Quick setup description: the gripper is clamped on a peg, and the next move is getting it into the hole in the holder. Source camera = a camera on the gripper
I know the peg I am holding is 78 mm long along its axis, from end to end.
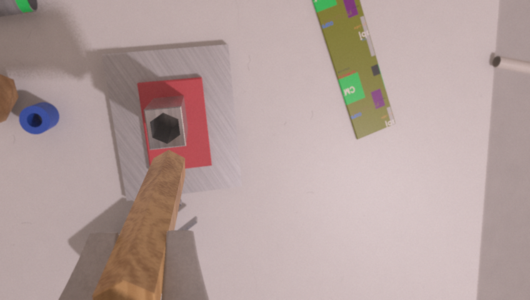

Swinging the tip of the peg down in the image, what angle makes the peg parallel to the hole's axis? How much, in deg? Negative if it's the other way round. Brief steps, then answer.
Tip at (169, 166)
50 mm back along its center line: (148, 235)
If it were straight, that would be at (157, 221)
The difference has a component of 13.6 px down in the image
At about 3.78 px/mm, that's 13.6 / 3.78 = 3.6 mm
Its back end leans asin(3.6 / 50) = 4° that way, so its tip points up in the image
Answer: 4
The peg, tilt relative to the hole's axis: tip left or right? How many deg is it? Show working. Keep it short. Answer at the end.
Tip at (169, 166)
50 mm back along its center line: (148, 235)
If it were straight, that would be at (157, 221)
The difference has a component of 10.5 px left
At about 4.18 px/mm, that's 10.5 / 4.18 = 2.5 mm
Its back end leans asin(2.5 / 50) = 3° that way, so its tip points right
Answer: Right, 3 deg
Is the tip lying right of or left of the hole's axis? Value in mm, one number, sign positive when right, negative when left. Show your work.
Tip at (169, 166), hole at (165, 128)
Gap along the axis ≈ 23.6 mm
Pushed straight in, it lands at (172, 151)
Its miss has a component of 6.5 px right
Scale that way ≈ 2.49 px/mm
Offset = 6.5 / 2.49 = 2.6 mm
Answer: 2.6
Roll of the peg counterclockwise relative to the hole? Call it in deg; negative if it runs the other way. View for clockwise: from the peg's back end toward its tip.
-6
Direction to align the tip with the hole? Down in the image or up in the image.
Up
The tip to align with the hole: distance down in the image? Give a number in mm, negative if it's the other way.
-9.6
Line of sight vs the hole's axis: 11 deg
